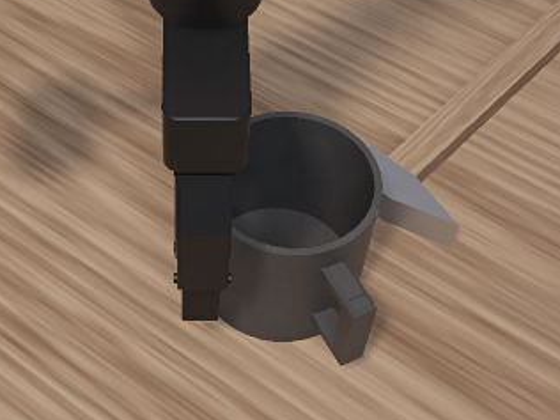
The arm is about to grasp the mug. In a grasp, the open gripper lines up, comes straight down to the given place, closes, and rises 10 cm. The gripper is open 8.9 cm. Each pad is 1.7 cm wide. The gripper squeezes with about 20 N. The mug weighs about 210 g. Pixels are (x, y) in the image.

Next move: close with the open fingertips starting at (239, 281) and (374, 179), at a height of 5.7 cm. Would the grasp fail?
No.
